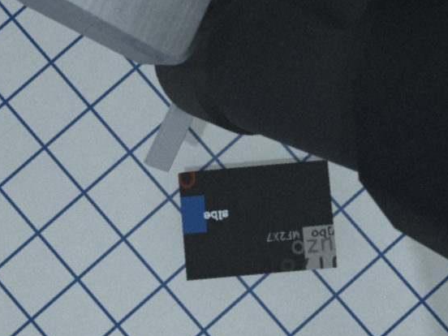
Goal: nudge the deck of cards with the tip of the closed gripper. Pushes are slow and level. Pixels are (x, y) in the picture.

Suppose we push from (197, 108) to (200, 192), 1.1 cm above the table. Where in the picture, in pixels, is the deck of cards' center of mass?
(257, 217)

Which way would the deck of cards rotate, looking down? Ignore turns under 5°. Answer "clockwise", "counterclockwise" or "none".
counterclockwise
